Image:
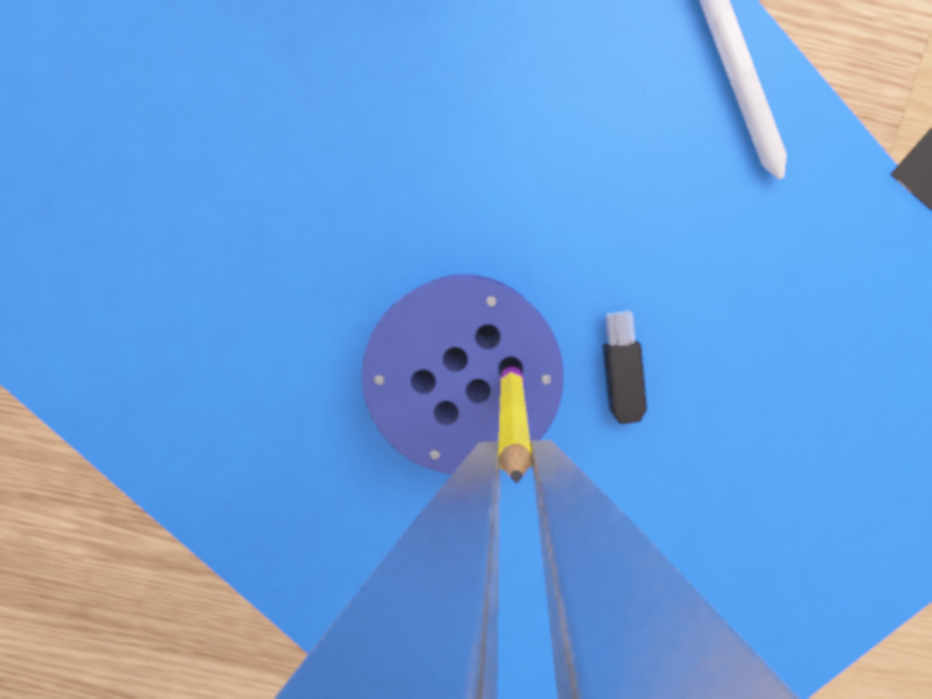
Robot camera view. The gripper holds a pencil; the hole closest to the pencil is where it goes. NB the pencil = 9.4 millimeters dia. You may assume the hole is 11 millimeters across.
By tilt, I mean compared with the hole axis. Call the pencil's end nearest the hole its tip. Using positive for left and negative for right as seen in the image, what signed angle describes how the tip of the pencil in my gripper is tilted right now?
-3°
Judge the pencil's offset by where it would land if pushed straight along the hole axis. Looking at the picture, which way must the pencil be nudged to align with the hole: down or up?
Up
